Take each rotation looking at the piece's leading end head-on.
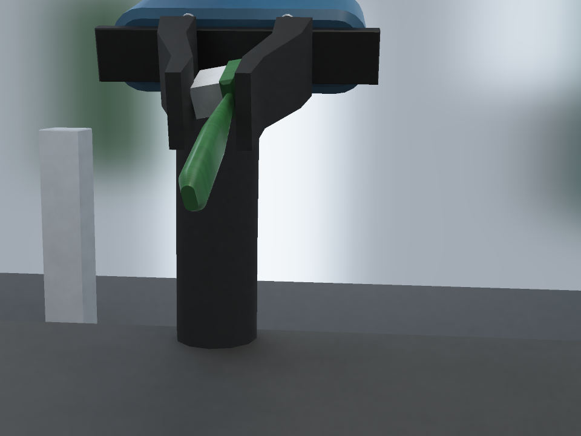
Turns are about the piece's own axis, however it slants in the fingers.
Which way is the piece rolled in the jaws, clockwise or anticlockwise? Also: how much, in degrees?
Anticlockwise, 11°
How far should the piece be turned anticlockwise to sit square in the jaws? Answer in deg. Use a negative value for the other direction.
-11
